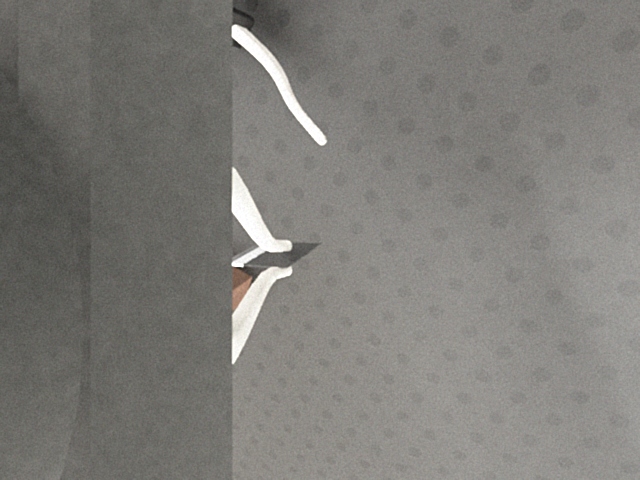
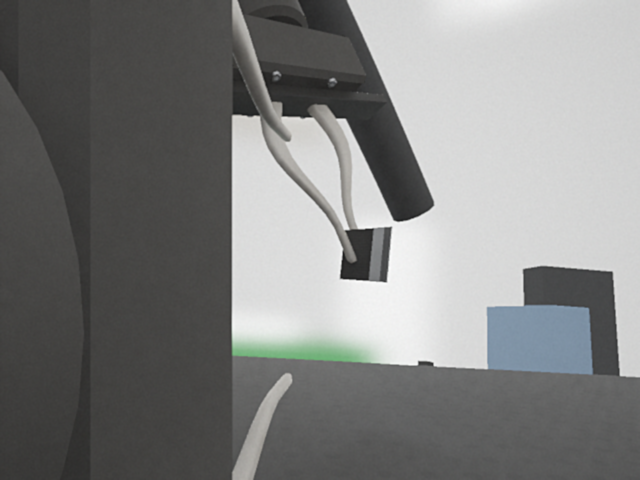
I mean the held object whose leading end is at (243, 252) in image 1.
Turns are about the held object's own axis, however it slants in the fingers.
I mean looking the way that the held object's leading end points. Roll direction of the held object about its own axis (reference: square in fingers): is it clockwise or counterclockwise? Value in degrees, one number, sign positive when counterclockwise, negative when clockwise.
20

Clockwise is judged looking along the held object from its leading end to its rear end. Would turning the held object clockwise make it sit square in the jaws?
no

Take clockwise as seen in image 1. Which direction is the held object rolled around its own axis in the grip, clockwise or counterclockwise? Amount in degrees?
20 degrees counterclockwise

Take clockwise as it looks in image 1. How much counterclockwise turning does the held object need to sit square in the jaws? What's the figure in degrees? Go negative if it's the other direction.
-20
